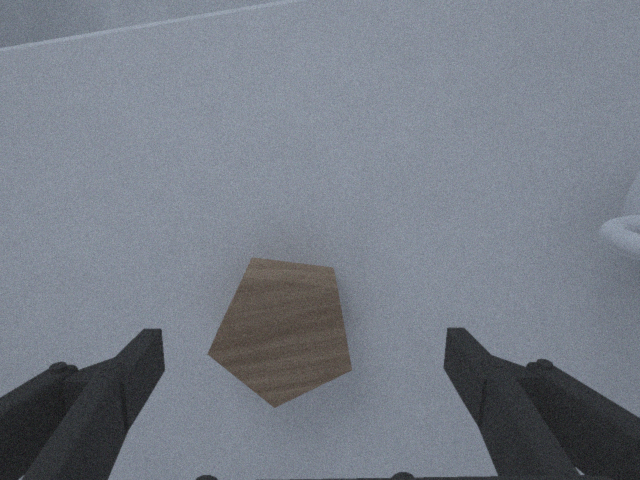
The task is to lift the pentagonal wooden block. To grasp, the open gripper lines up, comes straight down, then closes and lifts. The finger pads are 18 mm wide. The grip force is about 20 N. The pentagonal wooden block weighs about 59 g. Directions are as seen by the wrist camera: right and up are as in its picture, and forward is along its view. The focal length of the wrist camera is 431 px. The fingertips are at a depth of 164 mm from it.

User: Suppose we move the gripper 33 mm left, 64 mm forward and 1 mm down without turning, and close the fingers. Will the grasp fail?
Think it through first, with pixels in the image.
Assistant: Open fingertips: (144, 320) and (347, 319)
Their height above the table: 6 mm
Way in: clear.
The fingers overlap it by 25 mm from their tips.
Width at the pads: 66 mm
Once gripped, the pads press on it head-on.
Weight: about 59 g
Center of mass: (284, 326), 3 mm horizontally from the middle of where it's gripped
The pads can hold that.
Answer: No
